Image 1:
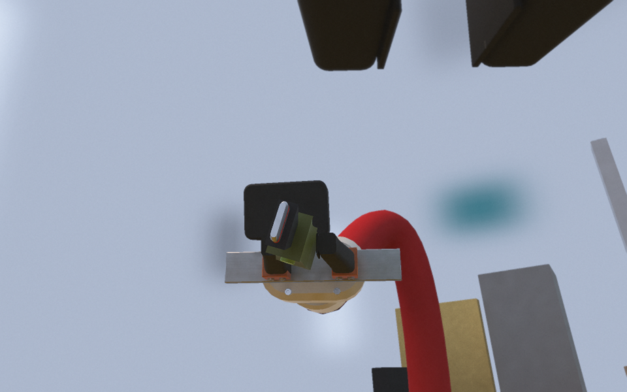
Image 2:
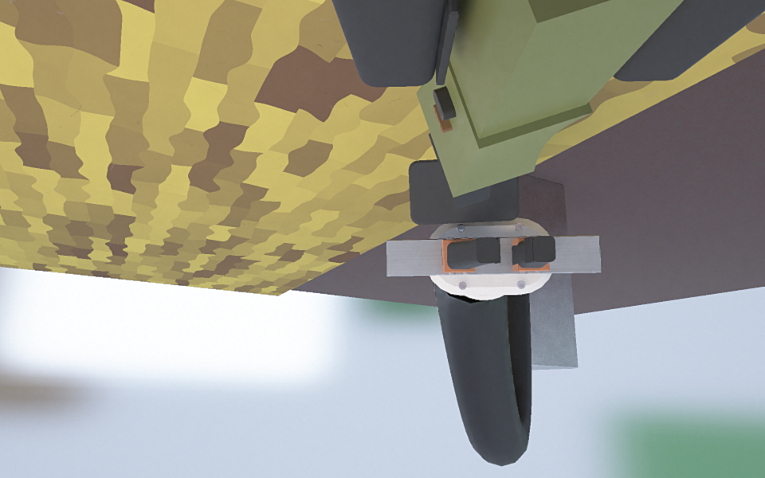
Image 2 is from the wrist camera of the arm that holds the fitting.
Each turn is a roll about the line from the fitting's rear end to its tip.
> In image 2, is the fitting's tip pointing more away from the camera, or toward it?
Away
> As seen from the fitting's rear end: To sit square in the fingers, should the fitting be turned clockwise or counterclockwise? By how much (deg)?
Clockwise, 17°
